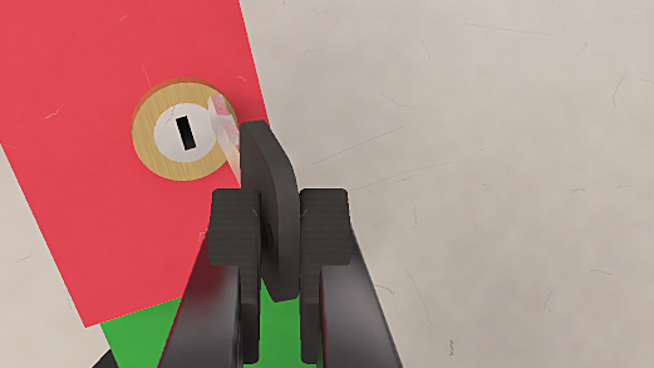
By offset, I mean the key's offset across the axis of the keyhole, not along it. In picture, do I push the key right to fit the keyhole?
No
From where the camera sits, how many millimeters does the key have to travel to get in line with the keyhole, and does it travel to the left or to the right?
7.3 mm, to the left
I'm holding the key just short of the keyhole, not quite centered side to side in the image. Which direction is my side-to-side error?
Rightward.
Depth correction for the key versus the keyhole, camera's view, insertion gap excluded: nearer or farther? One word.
farther
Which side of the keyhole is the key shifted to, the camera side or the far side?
The camera side, 6.9 mm.
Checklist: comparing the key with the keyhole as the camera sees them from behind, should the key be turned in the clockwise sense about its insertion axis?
No
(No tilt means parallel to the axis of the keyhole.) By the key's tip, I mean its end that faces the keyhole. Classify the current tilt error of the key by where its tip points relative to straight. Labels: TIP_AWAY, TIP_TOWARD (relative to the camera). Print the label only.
TIP_TOWARD
